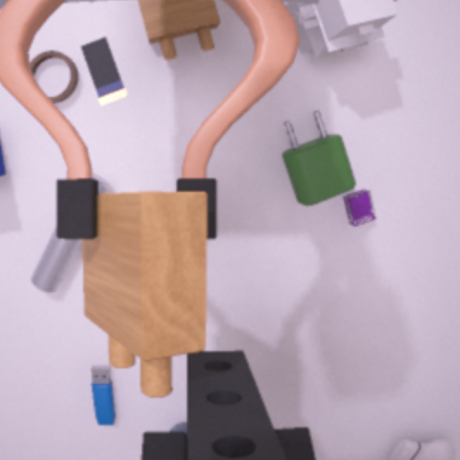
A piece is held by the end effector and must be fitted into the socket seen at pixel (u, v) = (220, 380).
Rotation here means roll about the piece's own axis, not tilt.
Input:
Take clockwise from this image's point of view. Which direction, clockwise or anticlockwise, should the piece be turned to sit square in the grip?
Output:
Clockwise
